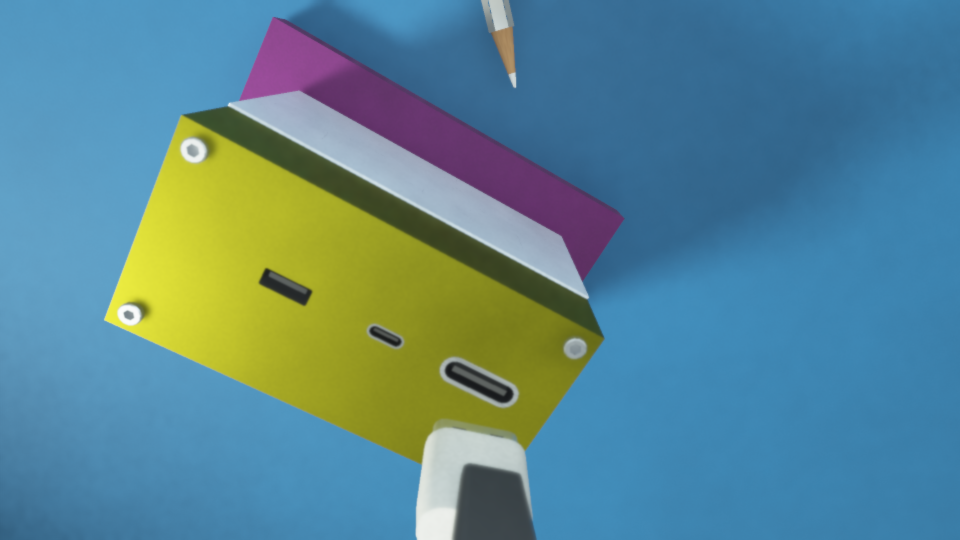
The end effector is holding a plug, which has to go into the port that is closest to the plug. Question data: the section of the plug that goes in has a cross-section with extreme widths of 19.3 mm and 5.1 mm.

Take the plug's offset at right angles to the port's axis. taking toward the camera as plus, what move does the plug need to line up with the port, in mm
+1.8 mm

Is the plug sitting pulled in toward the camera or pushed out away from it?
Pushed out away from the camera, 1.8 mm.

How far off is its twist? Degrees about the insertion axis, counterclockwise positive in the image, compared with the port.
+16

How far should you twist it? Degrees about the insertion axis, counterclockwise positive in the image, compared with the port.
-16

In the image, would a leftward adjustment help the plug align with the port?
No

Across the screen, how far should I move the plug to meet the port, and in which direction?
0.9 mm to the right
